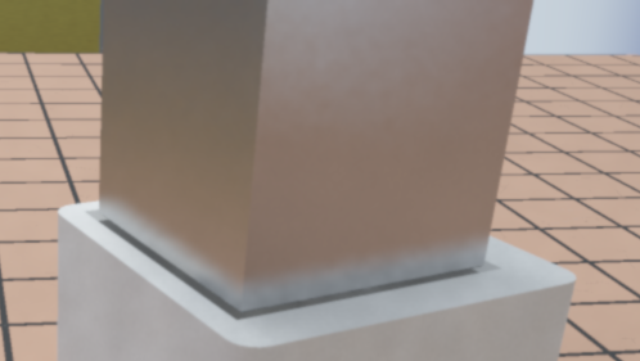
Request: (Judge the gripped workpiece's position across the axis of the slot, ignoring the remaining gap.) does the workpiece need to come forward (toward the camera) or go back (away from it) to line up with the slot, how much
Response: back, 2.9 mm

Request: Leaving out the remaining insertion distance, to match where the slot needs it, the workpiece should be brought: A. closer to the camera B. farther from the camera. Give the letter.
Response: B
